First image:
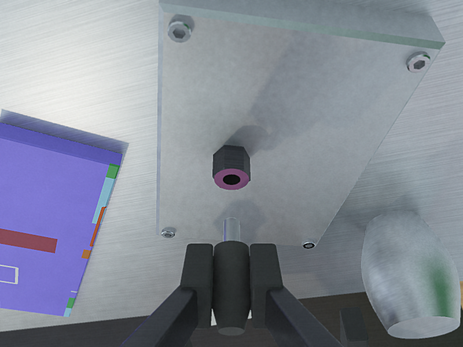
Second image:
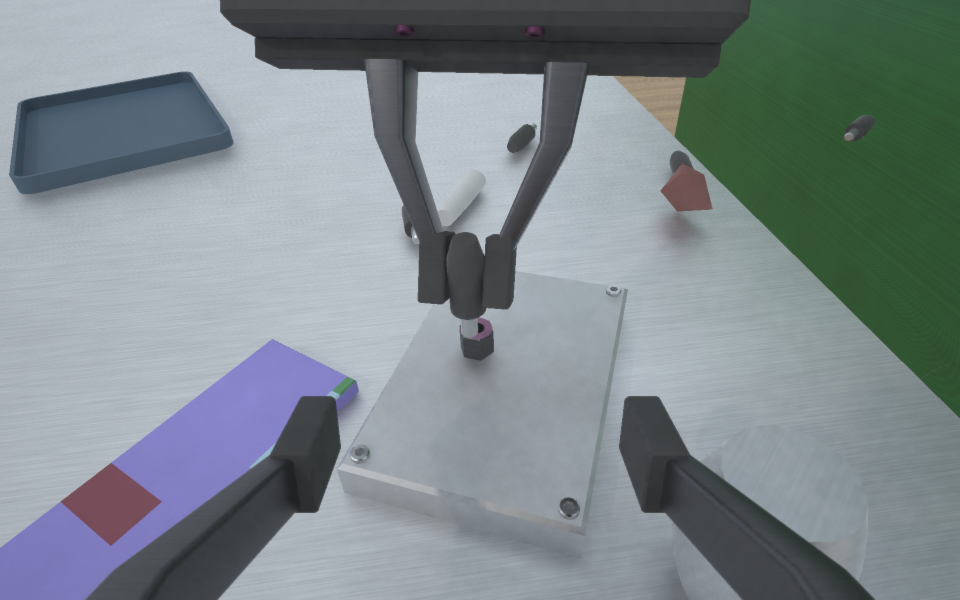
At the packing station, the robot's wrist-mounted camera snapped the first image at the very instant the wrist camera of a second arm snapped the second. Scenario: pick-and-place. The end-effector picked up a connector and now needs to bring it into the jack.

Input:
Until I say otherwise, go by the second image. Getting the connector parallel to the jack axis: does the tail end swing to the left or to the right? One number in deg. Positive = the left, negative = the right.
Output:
0
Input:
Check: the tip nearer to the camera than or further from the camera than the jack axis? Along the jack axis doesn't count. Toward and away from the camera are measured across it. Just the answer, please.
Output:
Nearer
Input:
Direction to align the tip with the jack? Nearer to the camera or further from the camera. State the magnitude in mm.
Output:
Further, 11.7 mm
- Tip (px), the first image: (231, 220)
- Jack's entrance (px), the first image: (231, 179)
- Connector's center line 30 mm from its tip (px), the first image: (231, 307)
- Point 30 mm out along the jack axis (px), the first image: (231, 263)
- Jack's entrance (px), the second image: (476, 328)
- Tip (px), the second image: (469, 333)
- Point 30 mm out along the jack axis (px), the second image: (473, 258)
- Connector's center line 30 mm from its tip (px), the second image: (465, 258)
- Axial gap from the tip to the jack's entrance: 8.2 mm
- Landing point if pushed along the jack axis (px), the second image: (470, 351)
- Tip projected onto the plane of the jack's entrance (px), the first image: (231, 200)
